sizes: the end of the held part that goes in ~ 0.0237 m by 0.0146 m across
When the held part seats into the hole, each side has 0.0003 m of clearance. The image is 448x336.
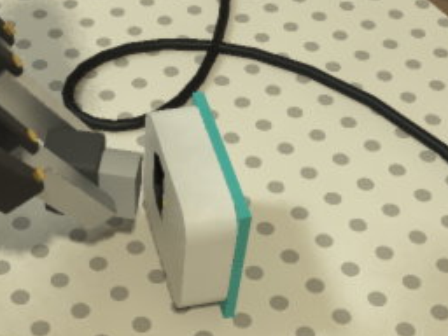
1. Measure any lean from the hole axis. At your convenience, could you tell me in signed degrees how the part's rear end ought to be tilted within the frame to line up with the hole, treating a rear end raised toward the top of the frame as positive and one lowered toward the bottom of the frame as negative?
-15.9°
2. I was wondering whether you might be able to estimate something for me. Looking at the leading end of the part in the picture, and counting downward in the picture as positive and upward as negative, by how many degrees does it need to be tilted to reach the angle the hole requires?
-15.9°
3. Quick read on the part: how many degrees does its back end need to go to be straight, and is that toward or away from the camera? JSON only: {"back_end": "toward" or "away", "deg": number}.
{"back_end": "toward", "deg": 14.9}
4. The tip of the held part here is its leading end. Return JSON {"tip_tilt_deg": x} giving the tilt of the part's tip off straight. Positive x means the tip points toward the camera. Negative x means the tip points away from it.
{"tip_tilt_deg": 14.9}
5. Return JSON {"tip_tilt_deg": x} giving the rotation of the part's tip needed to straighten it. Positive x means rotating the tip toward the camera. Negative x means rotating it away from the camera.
{"tip_tilt_deg": -14.9}
